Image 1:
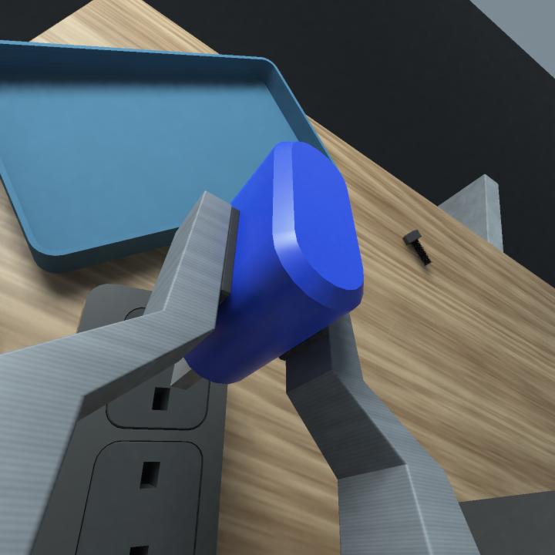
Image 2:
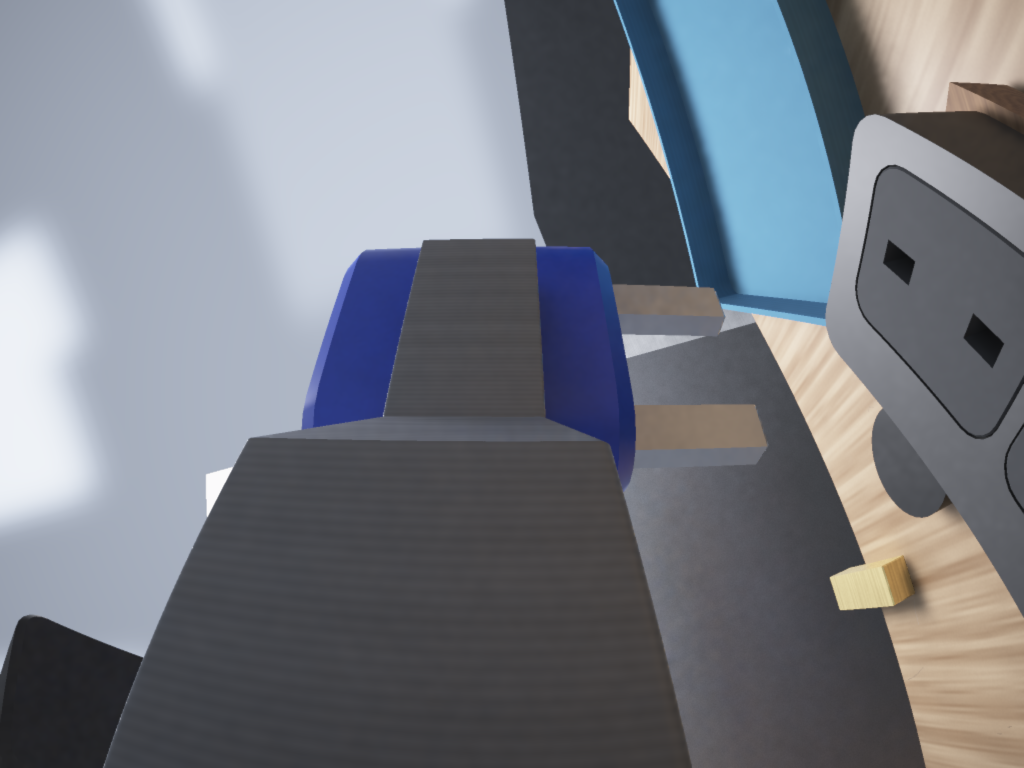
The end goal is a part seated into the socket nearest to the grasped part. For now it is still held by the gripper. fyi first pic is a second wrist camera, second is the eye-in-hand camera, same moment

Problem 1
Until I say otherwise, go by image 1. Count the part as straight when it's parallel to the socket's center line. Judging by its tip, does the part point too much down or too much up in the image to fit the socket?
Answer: down
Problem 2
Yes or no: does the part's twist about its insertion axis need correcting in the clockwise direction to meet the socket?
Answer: No
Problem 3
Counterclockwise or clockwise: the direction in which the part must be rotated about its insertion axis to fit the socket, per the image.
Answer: counterclockwise
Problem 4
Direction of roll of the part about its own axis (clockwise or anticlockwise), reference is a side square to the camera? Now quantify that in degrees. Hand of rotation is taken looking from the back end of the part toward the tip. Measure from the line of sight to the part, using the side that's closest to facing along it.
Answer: 31° anticlockwise
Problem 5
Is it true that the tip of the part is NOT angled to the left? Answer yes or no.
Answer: no
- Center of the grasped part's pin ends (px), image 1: (187,336)
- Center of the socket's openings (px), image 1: (165,366)
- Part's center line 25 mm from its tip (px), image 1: (236,289)
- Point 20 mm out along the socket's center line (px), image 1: (177,354)
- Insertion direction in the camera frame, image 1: [-0.44, 0.39, 0.81]
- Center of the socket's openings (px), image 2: (939,298)
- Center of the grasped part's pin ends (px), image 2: (737,367)
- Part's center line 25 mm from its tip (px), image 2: (556,366)
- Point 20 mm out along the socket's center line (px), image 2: (854,325)
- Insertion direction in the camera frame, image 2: [0.96, -0.27, 0.01]
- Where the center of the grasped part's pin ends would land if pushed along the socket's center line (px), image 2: (936,305)
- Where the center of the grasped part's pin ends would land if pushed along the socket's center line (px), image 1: (161,365)
